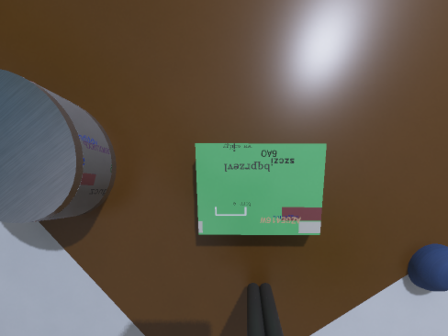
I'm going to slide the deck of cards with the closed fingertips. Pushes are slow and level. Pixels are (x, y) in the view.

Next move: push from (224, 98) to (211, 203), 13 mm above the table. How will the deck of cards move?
It slides, and turns counterclockwise by about 45° (seen from above).
